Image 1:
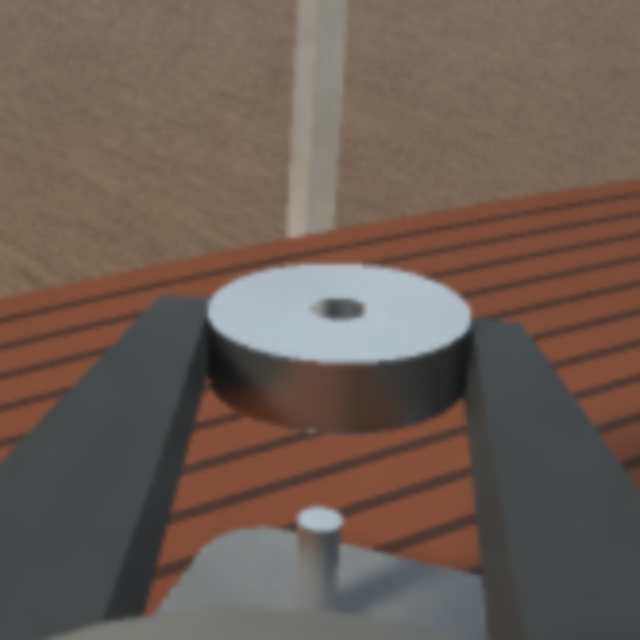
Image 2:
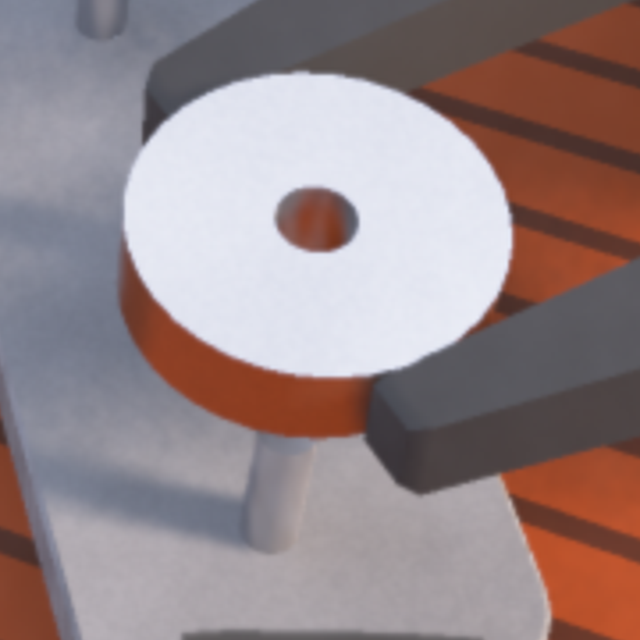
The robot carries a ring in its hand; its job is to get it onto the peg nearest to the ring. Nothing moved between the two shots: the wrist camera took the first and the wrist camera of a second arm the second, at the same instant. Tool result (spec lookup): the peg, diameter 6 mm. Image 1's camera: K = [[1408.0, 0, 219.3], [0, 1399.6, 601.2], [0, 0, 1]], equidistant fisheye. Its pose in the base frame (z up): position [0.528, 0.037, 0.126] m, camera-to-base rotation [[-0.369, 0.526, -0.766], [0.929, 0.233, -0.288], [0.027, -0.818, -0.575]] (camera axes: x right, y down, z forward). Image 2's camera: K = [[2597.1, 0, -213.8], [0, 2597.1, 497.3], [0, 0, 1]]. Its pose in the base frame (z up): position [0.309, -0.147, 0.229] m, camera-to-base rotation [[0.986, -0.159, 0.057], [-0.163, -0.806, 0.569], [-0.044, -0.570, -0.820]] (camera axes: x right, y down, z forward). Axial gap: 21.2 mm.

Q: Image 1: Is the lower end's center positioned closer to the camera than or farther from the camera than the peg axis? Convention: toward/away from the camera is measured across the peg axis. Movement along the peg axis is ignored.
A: Farther
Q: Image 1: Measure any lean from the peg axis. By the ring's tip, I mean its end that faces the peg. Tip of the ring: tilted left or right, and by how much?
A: Right by 3°
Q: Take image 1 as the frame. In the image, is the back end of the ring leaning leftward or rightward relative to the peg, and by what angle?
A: Leftward, 3°
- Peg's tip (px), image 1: (320, 519)
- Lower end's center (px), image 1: (337, 377)
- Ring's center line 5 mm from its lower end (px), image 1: (338, 341)
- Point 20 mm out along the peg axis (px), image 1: (330, 387)
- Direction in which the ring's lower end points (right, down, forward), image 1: [0.02, 0.83, 0.56]
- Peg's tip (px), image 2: (287, 429)
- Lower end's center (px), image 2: (302, 285)
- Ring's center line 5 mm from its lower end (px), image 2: (309, 251)
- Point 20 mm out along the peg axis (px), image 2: (313, 297)
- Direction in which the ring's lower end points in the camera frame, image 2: [0.04, 0.53, 0.85]
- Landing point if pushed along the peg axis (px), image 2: (275, 426)
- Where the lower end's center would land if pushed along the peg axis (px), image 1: (326, 516)
